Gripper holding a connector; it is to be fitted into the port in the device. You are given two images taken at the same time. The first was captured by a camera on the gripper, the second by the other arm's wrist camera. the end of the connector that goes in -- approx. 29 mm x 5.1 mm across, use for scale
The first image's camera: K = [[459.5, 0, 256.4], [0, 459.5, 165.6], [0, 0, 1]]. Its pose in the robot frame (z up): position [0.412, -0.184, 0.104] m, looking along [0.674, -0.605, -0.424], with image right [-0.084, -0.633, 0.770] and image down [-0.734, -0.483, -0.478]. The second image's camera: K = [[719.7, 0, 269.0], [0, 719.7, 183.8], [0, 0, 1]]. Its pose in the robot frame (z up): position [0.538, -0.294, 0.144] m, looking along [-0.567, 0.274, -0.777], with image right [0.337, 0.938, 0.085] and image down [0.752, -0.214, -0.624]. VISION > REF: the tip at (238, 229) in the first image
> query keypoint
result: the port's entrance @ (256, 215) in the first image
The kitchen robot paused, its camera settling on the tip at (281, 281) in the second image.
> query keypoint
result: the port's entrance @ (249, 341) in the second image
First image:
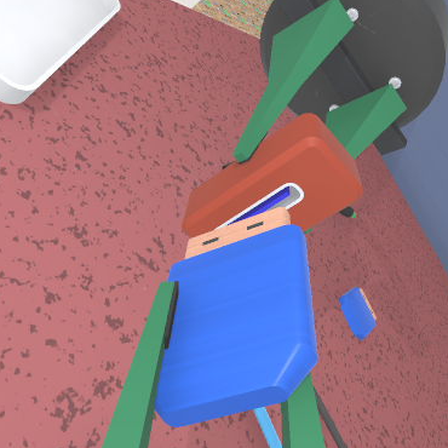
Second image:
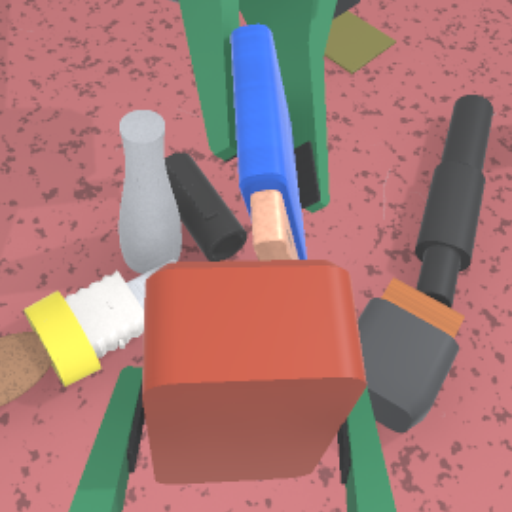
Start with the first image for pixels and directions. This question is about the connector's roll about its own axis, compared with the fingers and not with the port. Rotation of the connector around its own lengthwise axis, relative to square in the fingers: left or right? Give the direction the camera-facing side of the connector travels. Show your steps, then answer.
Across its tip, its midline runs from (190, 246) to (288, 211)
Square in the fingers, that would run from (183, 225) to (292, 233)
So it's rolled about 30° left
Answer: Left
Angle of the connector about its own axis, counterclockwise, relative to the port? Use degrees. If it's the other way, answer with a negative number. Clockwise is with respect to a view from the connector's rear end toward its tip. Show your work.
Across its tip, its midline runs from (190, 246) to (288, 211)
Matched to the port, that would run from (198, 254) to (281, 202)
So it's rolled about 14° clockwise
Answer: -14
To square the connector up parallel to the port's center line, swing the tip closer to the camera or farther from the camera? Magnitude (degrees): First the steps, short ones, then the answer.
Tip at (238, 229)
30 mm back along its center line: (230, 322)
If it were straight, that would be at (229, 322)
The difference has a component of 0.2 px closer to the camera
At about 3.1 px/mm, that's 0.2 / 3.1 = 0.1 mm
Its rear end leans asin(0.1 / 30) = 0° that way
Answer: 0°
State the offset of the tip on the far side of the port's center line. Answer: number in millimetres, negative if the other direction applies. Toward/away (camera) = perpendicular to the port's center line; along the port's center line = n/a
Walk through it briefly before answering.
The first image: tip at (238, 229), port at (256, 215)
The second image: tip at (281, 281), port at (249, 341)
Let g be the gap along the axis, d the offset away from the first image's camera, and s the offset to the right in the first image
s ≈ -4.9 mm
In the first image it looks 3.9 mm out along the axis: 0.63 g + 0.78 d + 0.02 s = 3.9
In the second image it looks 9.4 mm out along the axis: 0.93 g - 0.22 d + 0.29 s = 9.4
Solving: g = 10.8 mm, d = -3.6 mm
Answer: -3.6
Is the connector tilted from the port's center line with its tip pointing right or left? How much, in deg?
0°
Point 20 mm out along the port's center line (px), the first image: (254, 265)
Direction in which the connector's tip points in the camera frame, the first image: [0.02, -0.54, 0.84]
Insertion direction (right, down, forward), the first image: [0.02, -0.54, 0.84]
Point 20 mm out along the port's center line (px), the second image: (243, 231)
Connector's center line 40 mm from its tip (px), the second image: (265, 98)
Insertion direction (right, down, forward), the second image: [0.07, 0.83, -0.55]
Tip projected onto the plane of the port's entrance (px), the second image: (287, 342)
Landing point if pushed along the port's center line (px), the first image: (240, 204)
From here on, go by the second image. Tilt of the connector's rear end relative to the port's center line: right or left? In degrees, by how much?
0°
